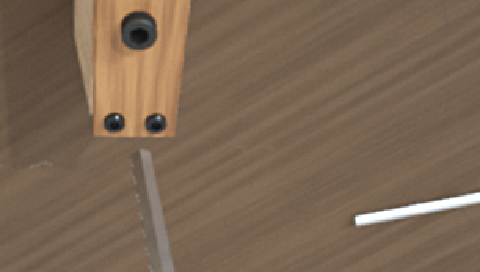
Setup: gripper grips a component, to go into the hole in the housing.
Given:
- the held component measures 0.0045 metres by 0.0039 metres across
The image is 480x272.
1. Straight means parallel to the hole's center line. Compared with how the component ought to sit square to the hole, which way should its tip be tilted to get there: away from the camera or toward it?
Toward it

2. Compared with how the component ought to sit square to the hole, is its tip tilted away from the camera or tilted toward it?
Away from the camera

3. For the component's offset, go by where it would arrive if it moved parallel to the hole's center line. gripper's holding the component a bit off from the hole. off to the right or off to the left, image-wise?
to the left

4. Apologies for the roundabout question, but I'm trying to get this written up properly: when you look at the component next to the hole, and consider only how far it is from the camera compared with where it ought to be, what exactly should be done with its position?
Move it farther from the camera

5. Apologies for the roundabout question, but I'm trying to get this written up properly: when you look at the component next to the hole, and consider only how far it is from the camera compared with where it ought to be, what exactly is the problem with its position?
It's too close to the camera

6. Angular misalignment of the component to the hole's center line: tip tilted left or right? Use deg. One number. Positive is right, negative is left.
-4
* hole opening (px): (139,36)
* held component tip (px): (140,156)
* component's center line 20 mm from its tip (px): (154,227)
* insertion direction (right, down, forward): [-0.10, -0.74, 0.67]
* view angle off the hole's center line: 34°
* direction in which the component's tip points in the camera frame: [-0.16, -0.71, 0.69]
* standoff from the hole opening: 42.4 mm
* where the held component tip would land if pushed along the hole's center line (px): (129,33)
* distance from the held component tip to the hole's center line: 2.4 mm
